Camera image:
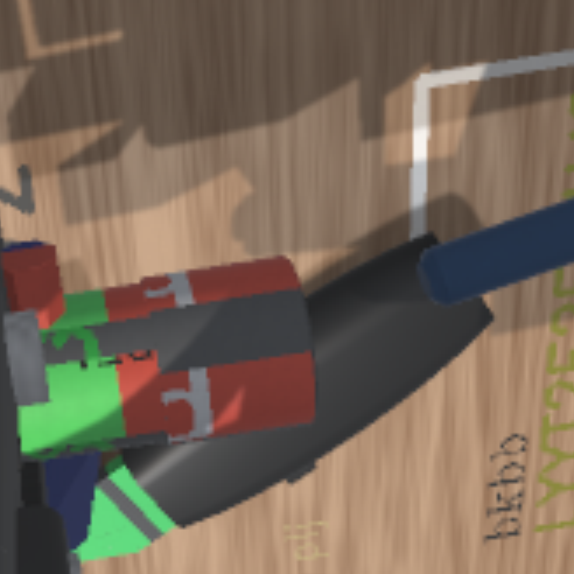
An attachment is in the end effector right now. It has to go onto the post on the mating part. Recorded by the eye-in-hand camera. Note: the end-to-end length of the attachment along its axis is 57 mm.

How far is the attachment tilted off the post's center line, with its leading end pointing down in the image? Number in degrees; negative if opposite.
11

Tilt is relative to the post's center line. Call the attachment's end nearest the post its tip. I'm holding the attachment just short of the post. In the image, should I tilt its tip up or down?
Up

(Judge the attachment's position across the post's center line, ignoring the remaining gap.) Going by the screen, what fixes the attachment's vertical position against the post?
Bring it higher

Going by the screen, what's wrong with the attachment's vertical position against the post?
It's low

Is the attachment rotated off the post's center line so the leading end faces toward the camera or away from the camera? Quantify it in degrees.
away, 2°

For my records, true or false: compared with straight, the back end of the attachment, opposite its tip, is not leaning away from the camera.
True

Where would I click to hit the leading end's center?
(298, 339)

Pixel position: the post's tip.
(424, 282)

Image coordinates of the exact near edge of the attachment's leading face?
(312, 335)

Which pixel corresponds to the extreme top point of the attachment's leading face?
(285, 255)

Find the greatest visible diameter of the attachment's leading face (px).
171 px

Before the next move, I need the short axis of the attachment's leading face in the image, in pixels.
27 px

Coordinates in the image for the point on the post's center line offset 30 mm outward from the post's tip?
(83, 401)

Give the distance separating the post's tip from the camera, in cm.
11.7 cm

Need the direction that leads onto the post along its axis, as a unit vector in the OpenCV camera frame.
[0.94, -0.33, -0.10]

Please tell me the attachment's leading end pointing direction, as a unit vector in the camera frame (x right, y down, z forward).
[0.99, -0.15, -0.08]

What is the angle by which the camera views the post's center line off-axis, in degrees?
78°

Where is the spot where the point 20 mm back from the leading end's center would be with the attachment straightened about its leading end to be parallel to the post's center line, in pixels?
(74, 417)

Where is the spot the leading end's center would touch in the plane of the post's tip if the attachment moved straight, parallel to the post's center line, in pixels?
(427, 294)

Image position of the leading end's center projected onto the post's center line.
(295, 327)

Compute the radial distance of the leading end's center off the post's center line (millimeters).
1 mm
